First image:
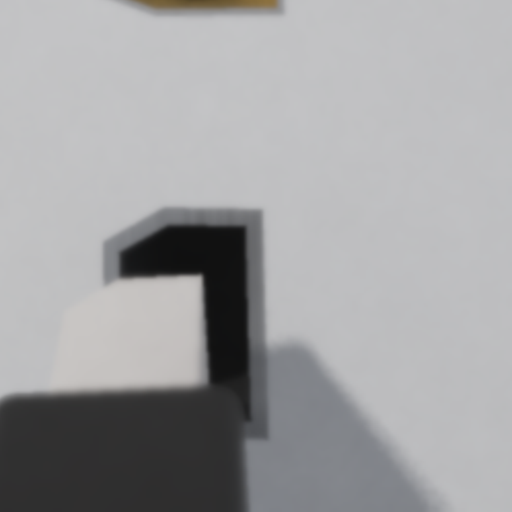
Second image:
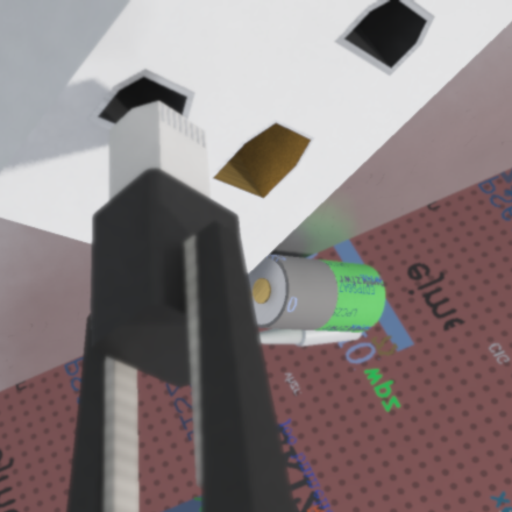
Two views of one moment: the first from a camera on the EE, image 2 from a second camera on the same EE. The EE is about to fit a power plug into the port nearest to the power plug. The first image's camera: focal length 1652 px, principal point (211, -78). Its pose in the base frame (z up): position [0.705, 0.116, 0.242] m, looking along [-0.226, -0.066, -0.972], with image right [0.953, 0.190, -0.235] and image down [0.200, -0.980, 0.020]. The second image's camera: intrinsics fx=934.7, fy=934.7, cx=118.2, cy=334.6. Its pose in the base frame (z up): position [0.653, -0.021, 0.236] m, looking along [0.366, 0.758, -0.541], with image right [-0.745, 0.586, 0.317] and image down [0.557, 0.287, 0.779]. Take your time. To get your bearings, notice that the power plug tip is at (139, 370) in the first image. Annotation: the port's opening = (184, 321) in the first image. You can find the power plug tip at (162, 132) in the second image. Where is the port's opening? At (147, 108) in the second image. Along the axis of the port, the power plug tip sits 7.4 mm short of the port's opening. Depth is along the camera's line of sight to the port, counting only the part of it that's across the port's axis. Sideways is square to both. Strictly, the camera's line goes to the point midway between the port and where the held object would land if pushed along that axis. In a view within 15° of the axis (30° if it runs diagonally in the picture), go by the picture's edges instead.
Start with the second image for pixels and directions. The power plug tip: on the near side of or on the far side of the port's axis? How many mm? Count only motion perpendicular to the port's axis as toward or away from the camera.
1.7 mm to the near side

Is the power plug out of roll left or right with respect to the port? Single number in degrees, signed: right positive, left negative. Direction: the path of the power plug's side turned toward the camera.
0

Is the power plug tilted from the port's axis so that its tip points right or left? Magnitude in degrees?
18° right
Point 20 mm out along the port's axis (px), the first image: (96, 410)
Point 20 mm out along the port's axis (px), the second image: (194, 199)
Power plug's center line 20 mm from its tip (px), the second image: (166, 236)
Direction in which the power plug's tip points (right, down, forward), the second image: [0.00, -0.83, 0.55]
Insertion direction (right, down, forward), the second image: [-0.32, -0.78, 0.54]
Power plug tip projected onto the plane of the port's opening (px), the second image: (145, 100)
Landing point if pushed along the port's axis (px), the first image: (168, 339)

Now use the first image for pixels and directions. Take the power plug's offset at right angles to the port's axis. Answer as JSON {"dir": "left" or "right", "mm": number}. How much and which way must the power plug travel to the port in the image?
{"dir": "right", "mm": 1.1}

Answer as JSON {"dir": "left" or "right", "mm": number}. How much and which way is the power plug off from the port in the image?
{"dir": "left", "mm": 1.1}
